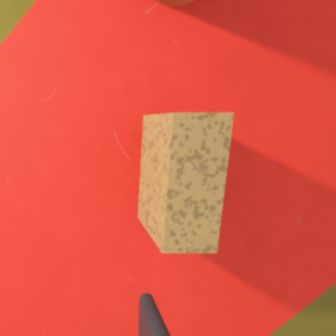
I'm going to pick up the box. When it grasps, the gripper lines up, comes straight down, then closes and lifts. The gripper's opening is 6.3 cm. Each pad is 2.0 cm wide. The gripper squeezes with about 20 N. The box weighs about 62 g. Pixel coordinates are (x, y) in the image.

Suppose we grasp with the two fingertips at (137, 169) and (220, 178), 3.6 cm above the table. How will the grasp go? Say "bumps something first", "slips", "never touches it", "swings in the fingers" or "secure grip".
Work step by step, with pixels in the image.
Way in: clear.
The fingers overlap it by 4.3 cm from their tips.
Width at the pads: 3.7 cm
Once gripped, the pads press on it about 5° from head-on.
Weight: about 62 g
Center of mass: (175, 176), 0.2 cm horizontally from the middle of where it's gripped
The pads can hold that.
Answer: secure grip
